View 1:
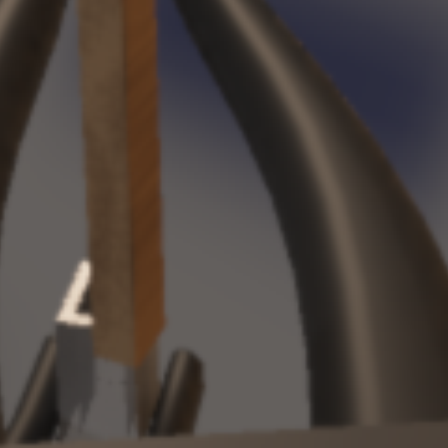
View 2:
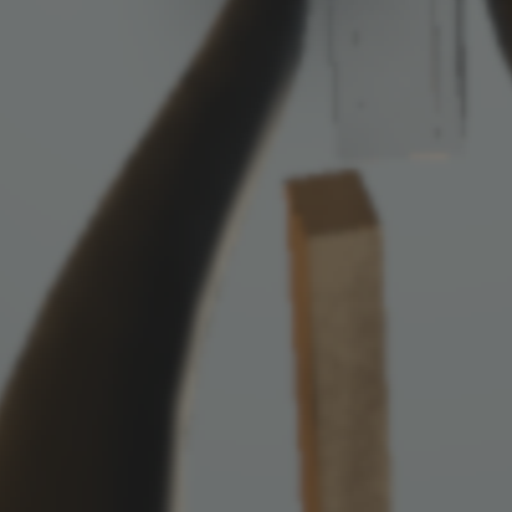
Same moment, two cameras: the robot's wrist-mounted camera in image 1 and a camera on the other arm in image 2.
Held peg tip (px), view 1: [129, 340]
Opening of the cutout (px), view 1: [106, 295]
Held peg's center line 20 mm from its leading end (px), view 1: [124, 212]
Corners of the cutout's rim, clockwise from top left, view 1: [91, 271], [137, 277], [121, 320], [73, 313]
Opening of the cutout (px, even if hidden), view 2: [398, 118]
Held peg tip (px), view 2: [332, 201]
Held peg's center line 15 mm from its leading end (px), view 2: [338, 348]
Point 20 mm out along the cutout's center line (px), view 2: [404, 305]
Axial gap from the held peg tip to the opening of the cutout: 1.5 mm
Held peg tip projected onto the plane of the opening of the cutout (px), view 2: [331, 186]
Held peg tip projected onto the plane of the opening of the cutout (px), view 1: [130, 350]
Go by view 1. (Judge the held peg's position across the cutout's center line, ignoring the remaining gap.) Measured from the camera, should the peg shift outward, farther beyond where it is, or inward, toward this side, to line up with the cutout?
Outward
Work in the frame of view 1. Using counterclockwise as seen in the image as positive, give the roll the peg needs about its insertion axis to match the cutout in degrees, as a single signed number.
12
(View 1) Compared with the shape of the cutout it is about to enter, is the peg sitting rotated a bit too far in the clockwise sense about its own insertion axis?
Yes
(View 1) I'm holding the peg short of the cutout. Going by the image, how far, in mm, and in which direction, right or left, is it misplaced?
3.1 mm, right
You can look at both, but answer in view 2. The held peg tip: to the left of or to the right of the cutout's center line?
Left
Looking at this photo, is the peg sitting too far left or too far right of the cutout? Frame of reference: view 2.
It's sitting too far left.
